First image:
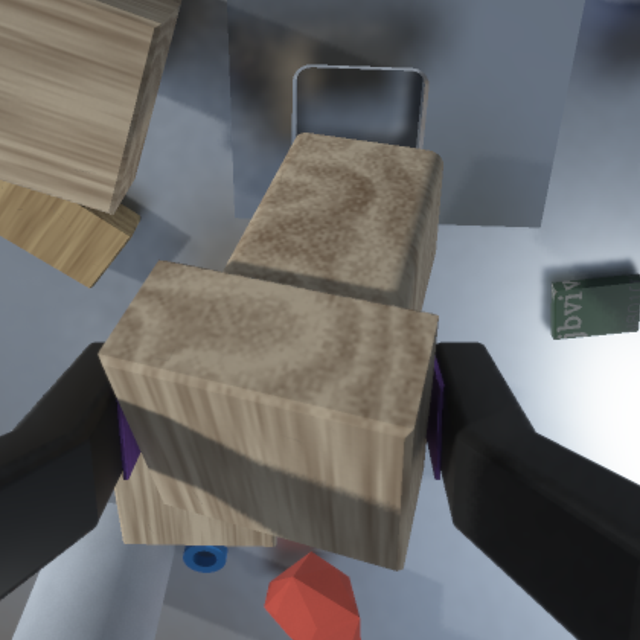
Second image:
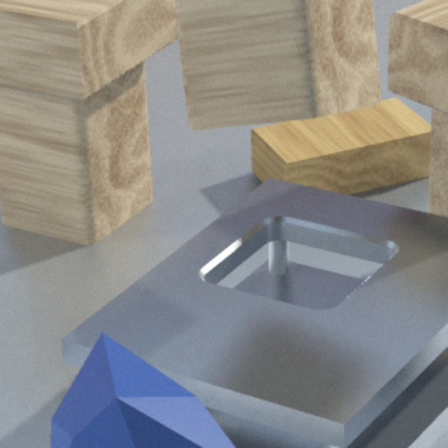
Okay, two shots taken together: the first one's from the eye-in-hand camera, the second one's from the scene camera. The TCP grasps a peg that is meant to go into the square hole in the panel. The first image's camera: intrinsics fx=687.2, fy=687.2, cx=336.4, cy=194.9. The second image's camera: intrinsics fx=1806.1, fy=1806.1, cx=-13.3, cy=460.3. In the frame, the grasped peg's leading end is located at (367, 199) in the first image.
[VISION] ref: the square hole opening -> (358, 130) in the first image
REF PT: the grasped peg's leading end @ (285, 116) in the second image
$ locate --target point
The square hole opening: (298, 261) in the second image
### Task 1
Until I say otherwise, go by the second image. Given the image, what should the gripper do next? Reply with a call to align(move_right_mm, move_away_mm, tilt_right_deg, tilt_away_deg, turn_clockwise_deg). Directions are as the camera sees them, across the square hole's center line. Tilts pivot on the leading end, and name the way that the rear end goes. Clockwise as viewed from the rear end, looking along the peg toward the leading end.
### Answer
align(2.5, -0.1, 5, -21, 2)
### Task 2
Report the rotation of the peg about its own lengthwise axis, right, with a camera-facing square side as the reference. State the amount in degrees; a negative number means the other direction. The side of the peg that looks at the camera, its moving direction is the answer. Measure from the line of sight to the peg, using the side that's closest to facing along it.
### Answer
-30
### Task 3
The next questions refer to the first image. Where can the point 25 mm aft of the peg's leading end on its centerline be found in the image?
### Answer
(336, 280)
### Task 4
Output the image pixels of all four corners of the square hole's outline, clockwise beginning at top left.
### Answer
(296, 67), (426, 72), (415, 188), (295, 185)
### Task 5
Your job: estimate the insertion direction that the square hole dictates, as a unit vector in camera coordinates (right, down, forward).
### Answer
[0.00, -0.45, 0.89]
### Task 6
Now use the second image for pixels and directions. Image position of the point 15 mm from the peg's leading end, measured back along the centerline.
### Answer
(278, 47)
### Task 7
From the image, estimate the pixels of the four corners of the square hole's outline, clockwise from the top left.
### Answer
(196, 276), (272, 215), (400, 245), (327, 310)
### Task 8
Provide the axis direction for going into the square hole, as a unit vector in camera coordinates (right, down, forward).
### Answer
[0.11, 0.82, 0.56]
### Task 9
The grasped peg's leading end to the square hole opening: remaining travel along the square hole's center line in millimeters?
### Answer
36.0 mm
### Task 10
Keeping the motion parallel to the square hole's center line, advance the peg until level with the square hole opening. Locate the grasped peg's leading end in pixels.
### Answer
(287, 261)
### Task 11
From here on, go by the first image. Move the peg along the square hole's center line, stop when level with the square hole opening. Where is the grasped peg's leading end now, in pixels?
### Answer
(362, 138)
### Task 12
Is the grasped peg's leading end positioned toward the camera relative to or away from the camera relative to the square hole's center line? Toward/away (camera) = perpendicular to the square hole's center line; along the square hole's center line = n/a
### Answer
Away
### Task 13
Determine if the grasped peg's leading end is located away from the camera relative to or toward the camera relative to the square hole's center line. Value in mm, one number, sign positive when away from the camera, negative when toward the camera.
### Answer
+2.3
